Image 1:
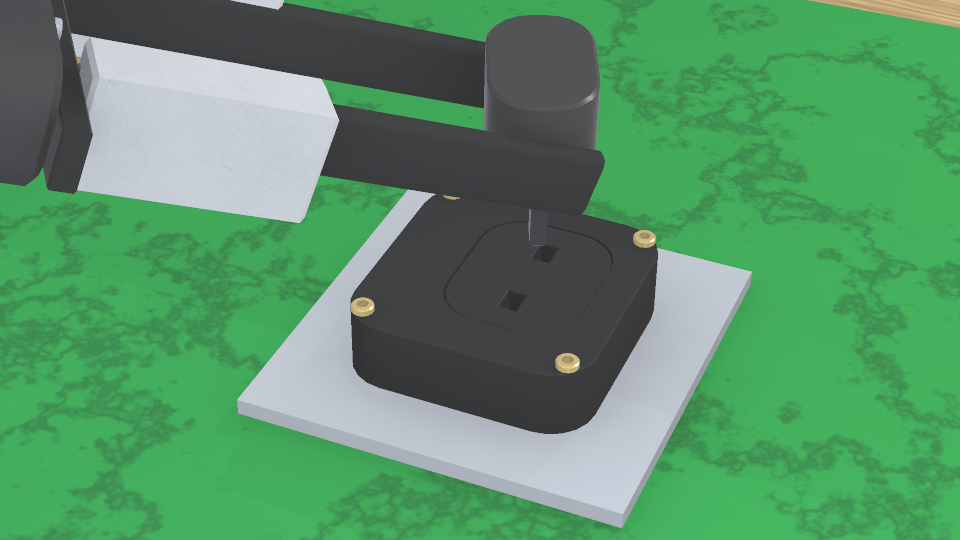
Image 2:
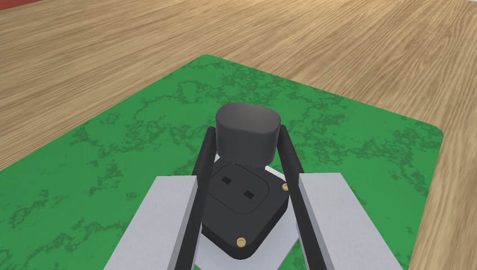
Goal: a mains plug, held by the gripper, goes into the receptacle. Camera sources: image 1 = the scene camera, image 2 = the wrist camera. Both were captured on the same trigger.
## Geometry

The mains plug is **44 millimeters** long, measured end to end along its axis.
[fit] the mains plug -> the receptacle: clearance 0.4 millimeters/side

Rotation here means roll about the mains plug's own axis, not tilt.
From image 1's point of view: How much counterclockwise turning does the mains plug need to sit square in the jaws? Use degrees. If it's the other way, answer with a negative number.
14

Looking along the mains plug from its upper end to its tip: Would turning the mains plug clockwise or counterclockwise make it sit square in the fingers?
Counterclockwise
